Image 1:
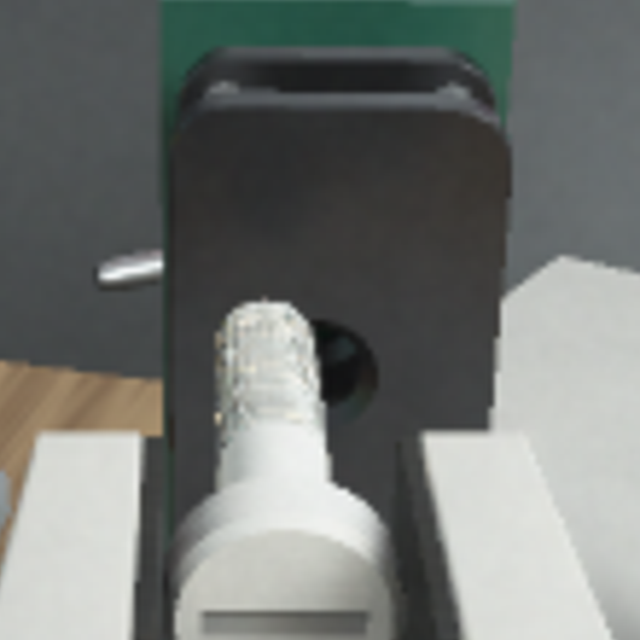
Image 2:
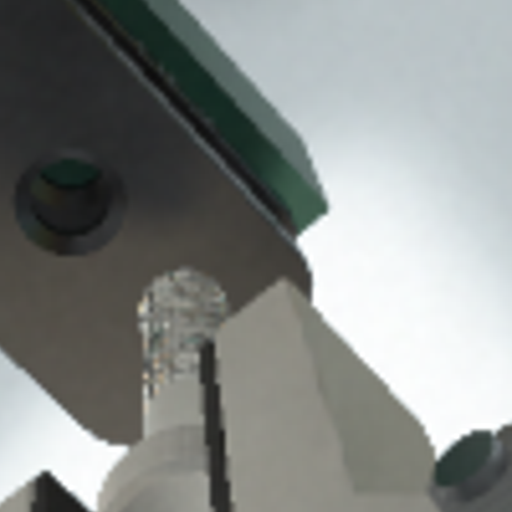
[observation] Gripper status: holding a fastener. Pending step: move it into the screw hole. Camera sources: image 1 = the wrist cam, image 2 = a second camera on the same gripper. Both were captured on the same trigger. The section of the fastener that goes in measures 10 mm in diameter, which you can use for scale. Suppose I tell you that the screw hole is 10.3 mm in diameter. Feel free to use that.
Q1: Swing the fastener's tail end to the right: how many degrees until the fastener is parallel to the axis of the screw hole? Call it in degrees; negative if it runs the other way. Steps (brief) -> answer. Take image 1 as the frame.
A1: Tip at [265, 343]
50 mm back along its center line: [283, 608]
If it were straight, that would be at [255, 610]
The difference has a component of 27.2 px to the right
At about 12.72 px/mm, that's 27.2 / 12.72 = 2.1 mm
Its tail end leans asin(2.1 / 50) = 2° that way, so its tip points to the left
Answer: -2

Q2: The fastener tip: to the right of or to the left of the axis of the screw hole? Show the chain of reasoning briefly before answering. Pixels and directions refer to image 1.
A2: Tip at [265, 343], screw hole at [316, 377]
Gap along the axis ≈ 19.4 mm
Pushed straight in, it lands at [267, 269]
Its miss has a component of 49.3 px to the left
Scale that way ≈ 8.93 px/mm
Offset = 49.3 / 8.93 = 5.5 mm
Answer: Left

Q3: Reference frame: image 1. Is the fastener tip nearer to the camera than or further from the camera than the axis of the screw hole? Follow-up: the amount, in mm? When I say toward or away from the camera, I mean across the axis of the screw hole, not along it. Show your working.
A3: Image 1: tip at [265, 343], screw hole at [316, 377]
Image 2: tip at [183, 306], screw hole at [70, 203]
Let g be the gap along the axis, d the offset away from image 1's camera, and s the offset to the right in image 1
s ≈ -5.5 mm
In image 1 it looks -3.5 mm out along the axis: 0.43 g + 0.9 d + 0.03 s = -3.5
In image 2 it looks 11.8 mm out along the axis: 0.33 g - 0.68 d + 0.66 s = 11.8
Solving: g = 19.7 mm, d = -13.1 mm
Answer: 13.1 mm nearer

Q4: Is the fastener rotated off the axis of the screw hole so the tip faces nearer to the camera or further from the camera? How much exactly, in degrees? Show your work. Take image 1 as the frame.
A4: If it were straight, the fastener would be seen about 25° from end-on
It's seen about 25° from end-on
Its tail end leans 25 - 25 = 0°
Answer: 0 degrees

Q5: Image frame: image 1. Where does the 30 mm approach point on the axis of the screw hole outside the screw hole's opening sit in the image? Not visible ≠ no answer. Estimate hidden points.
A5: [319, 507]

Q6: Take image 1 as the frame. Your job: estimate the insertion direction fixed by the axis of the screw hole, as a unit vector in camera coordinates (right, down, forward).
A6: [0.04, -0.49, 0.87]

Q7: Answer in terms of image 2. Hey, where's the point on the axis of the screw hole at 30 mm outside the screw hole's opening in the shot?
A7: [70, 296]

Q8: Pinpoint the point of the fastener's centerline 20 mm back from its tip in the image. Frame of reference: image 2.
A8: [189, 386]

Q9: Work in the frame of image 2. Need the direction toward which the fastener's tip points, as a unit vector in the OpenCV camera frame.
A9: [0.00, -0.48, 0.87]

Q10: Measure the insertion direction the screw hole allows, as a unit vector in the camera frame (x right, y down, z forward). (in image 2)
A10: [-0.03, -0.46, 0.89]

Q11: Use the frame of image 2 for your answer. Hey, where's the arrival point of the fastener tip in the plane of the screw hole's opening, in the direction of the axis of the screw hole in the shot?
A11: [174, 246]

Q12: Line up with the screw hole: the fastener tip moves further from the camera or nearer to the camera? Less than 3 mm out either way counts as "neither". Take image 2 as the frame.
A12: Nearer

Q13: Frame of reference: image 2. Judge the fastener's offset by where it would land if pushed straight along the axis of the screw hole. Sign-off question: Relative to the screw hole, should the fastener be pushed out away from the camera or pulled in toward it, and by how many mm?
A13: In toward the camera, 6.8 mm

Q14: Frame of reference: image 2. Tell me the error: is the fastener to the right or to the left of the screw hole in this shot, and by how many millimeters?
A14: To the right, 12.6 millimeters

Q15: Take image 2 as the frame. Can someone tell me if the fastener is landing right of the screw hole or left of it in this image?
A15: It's landing right of it.
